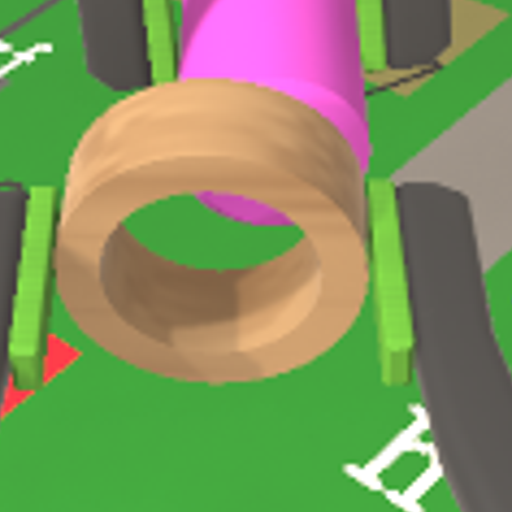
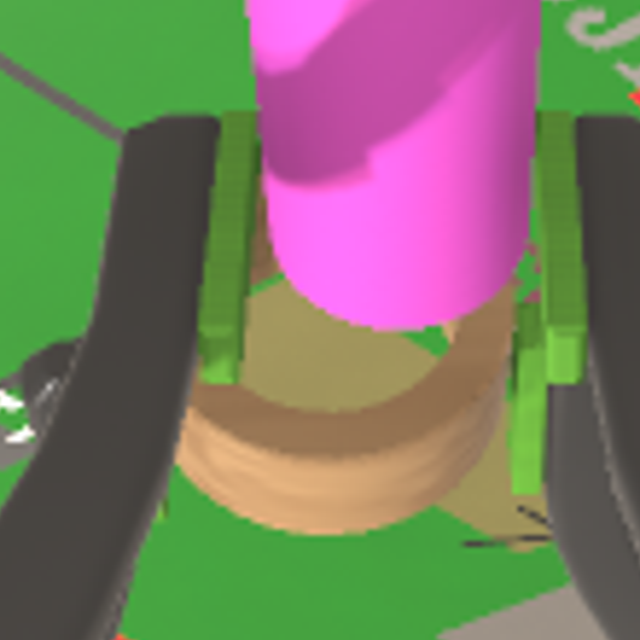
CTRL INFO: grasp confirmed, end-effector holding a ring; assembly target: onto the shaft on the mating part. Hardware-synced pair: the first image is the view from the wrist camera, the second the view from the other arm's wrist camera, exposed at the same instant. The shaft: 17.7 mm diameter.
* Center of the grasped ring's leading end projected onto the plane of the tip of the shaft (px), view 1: x=216, y=157
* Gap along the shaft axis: 5.0 mm
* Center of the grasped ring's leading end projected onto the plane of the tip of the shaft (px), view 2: x=326, y=254
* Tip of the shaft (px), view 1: x=273, y=168
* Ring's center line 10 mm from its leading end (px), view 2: x=328, y=369
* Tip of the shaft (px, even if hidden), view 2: x=400, y=233
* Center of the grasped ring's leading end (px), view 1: x=216, y=193
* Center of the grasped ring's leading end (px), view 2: x=329, y=294
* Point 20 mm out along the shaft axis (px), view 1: x=278, y=327
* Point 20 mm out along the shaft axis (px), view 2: x=403, y=383
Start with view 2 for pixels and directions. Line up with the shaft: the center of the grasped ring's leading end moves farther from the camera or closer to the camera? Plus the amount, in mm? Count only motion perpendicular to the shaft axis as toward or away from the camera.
Farther, 1.5 mm
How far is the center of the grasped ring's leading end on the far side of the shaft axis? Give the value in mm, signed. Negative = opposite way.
-1.5
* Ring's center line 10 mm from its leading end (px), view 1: x=210, y=273
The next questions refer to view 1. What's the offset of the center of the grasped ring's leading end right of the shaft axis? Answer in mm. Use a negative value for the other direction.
-5.1
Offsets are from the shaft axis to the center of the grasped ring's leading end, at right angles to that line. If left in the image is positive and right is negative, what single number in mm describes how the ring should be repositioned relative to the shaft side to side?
-5.1 mm
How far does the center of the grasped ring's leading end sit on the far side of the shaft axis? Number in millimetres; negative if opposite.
-1.3
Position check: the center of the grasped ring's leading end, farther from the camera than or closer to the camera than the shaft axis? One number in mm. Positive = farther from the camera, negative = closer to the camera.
-1.3
